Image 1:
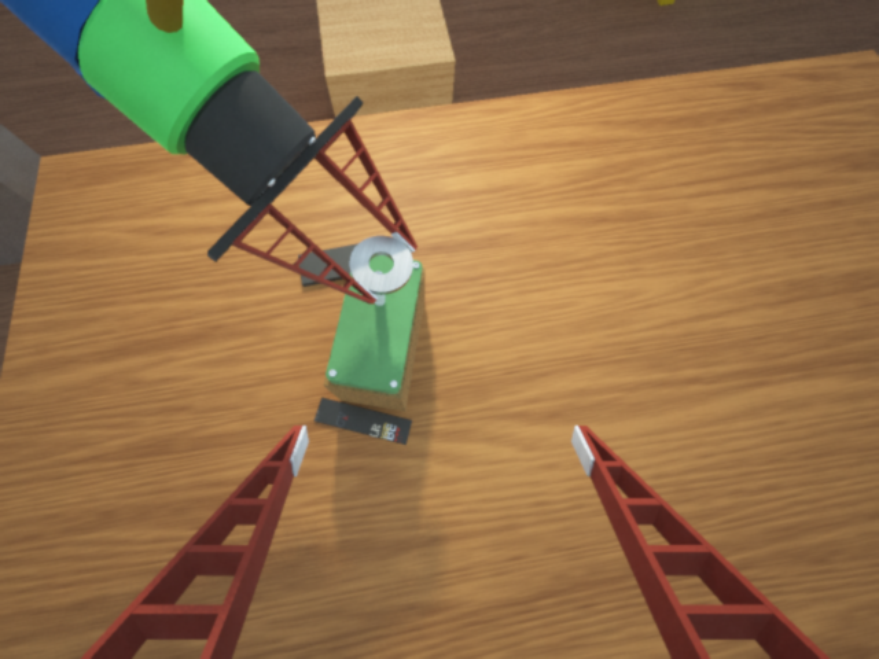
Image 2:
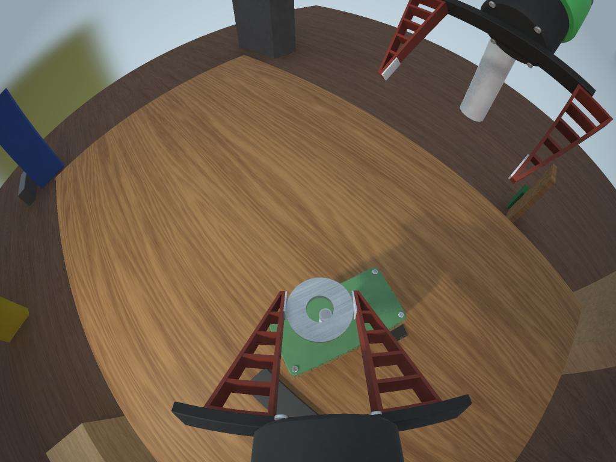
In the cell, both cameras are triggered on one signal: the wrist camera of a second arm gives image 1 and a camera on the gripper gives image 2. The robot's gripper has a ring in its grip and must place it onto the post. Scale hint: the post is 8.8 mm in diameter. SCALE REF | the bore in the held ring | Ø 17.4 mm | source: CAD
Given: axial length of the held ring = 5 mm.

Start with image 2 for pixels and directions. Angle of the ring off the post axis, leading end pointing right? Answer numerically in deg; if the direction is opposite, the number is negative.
1
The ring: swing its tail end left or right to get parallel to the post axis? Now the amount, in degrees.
Right, 1°
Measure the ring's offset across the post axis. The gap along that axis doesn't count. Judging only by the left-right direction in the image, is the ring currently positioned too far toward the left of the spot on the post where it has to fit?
Yes
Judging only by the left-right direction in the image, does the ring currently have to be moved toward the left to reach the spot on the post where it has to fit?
No
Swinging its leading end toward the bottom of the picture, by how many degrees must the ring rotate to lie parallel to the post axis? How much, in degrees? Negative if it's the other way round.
0
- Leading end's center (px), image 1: (381, 266)
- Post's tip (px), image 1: (378, 276)
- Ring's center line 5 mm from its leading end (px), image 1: (381, 263)
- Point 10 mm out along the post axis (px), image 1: (377, 269)
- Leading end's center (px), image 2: (319, 310)
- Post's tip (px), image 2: (325, 314)
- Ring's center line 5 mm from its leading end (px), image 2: (319, 308)
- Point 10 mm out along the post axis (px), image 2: (326, 310)
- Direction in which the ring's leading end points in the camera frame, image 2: [0.05, 0.53, 0.85]
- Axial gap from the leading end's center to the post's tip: 9 mm
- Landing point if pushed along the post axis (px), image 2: (319, 313)
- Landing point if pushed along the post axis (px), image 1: (381, 272)
